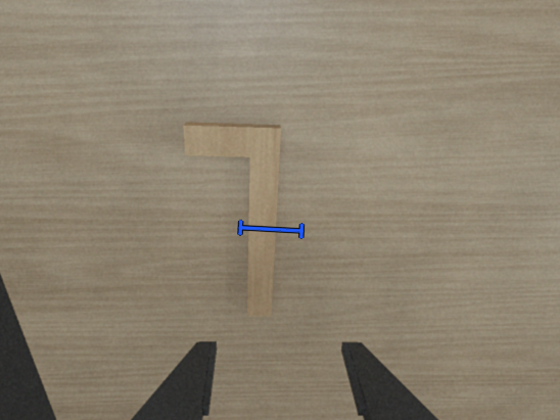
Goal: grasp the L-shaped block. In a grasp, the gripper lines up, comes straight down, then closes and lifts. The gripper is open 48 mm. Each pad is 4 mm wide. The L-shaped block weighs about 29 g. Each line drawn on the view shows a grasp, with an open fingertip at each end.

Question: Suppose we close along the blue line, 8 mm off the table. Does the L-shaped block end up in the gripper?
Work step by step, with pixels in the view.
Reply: Open fingertips: [240, 227] and [301, 230]
Way in: clear.
The fingers overlap it by 3 mm from their tips.
Width at the pads: 20 mm
Once gripped, the pads press on it about 5° from head-on.
Weight: about 29 g
Center of mass: [253, 212], 15 mm horizontally from the middle of where it's gripped
The pads can hold that.
Answer: Yes
